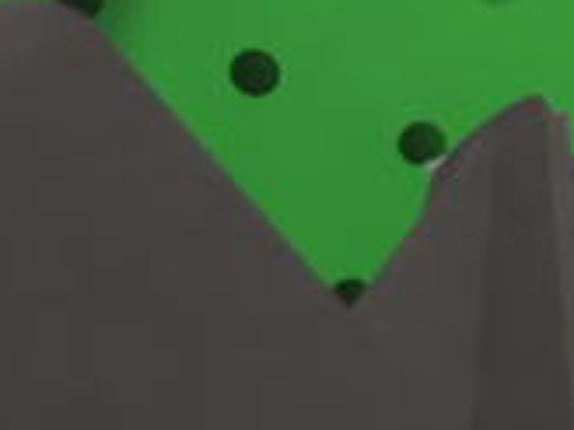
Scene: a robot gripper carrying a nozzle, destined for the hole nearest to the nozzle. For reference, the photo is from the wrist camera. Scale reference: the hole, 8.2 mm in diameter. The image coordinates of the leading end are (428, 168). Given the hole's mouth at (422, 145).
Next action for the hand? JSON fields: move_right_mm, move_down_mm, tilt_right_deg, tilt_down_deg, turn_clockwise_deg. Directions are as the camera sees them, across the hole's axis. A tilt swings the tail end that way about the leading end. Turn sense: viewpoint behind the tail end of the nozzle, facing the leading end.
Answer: {"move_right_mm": 0.1, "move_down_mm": 0.1, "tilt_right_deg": -15, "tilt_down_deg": 9, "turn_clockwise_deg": 0}
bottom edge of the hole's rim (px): (422, 169)
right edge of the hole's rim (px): (446, 144)
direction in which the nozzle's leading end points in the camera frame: [-0.39, -0.09, 0.92]
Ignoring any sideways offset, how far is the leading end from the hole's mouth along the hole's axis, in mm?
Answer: Can't tell exactly when looking along the axis: about 3 to 27 mm. A side view would settle it.
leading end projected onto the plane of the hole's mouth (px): (421, 144)
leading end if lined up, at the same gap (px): (428, 168)
